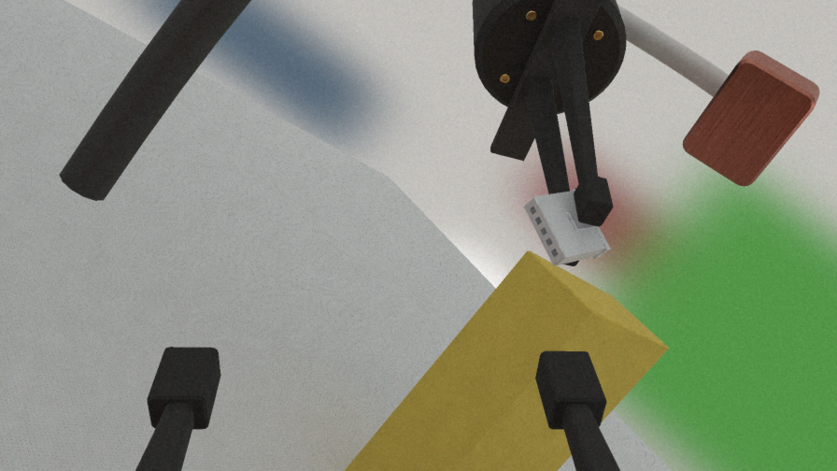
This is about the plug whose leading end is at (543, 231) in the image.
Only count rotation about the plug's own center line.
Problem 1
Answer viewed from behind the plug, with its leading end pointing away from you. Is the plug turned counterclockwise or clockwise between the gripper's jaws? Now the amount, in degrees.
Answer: 16 deg counterclockwise

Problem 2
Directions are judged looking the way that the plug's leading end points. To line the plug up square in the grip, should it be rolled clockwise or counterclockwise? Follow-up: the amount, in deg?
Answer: 16 deg clockwise
